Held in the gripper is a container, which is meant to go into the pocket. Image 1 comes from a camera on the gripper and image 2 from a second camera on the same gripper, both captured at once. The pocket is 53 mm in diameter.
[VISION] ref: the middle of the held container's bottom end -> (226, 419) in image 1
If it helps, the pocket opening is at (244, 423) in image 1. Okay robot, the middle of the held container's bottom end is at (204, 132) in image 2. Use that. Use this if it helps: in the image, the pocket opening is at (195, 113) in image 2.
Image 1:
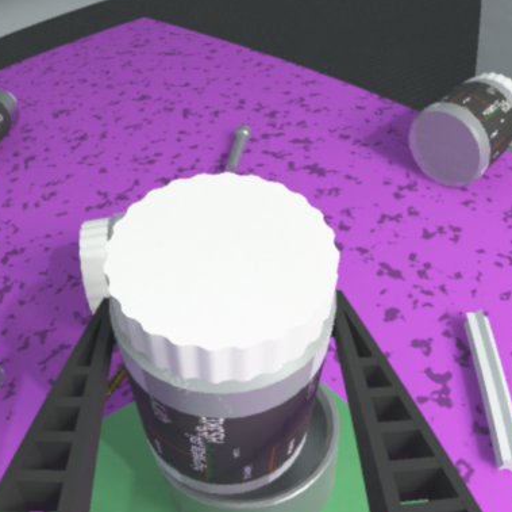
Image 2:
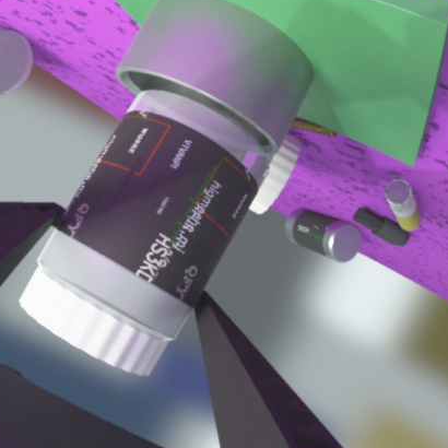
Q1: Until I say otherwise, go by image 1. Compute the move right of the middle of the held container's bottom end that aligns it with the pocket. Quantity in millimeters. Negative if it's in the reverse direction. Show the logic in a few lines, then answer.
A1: Leading end at (226, 419), pocket at (244, 423)
Gap along the axis ≈ 4.3 mm
Pushed straight in, it lands at (227, 426)
Its miss has a component of 17.0 px left
Scale that way ≈ 3.14 px/mm
Offset = 17.0 / 3.14 = 5.4 mm
Final answer: +5.4
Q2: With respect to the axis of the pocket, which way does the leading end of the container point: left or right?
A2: Left
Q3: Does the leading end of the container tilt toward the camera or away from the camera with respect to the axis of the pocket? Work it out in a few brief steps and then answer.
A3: Leading end at (226, 419)
50 mm back along its center line: (223, 328)
If it were straight, that would be at (205, 305)
The difference has a component of 23.7 px toward the camera
At about 2.87 px/mm, that's 23.7 / 2.87 = 8.3 mm
Its back end leans asin(8.3 / 50) = 10° that way, so its leading end points away from the camera
Final answer: Away
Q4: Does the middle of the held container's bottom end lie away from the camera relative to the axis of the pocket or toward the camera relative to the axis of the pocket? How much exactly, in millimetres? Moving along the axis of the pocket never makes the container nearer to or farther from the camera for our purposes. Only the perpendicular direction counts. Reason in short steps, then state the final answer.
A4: Image 1: leading end at (226, 419), pocket at (244, 423)
Image 2: leading end at (204, 132), pocket at (195, 113)
Let g be the gap along the axis, d the offset away from image 1's camera, and s the offset to the right in image 1
s ≈ -5.4 mm
In image 1 it looks 2.2 mm out along the axis: 0.57 g + 0.82 d + 0.02 s = 2.2
In image 2 it looks 4.2 mm out along the axis: 0.98 g + 0.2 d = 4.2
Solving: g = 4.3 mm, d = -0.2 mm
Final answer: Toward, 0.2 mm
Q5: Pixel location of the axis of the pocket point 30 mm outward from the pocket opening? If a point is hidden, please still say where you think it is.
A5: (235, 363)
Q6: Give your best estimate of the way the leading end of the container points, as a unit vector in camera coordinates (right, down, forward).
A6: [0.03, 0.62, 0.79]
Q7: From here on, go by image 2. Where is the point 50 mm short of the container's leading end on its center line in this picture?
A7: (128, 260)
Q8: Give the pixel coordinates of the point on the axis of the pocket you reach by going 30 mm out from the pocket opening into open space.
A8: (155, 192)
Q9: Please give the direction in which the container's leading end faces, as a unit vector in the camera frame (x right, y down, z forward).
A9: [0.50, -0.87, 0.04]
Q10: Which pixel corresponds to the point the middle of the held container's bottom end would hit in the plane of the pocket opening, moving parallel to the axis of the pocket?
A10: (210, 121)
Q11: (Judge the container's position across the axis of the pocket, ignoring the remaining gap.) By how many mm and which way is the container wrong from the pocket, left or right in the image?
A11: 5.4 mm right
